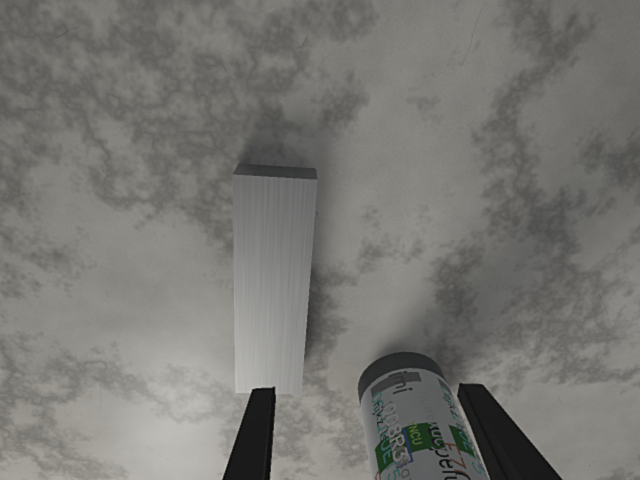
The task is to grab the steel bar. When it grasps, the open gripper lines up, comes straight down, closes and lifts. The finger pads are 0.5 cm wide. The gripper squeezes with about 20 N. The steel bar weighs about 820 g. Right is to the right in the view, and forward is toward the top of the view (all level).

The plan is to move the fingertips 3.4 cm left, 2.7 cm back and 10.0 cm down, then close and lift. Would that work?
Yes.

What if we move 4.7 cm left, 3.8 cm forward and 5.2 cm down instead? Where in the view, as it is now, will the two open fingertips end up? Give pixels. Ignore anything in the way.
(149, 209) and (298, 209)
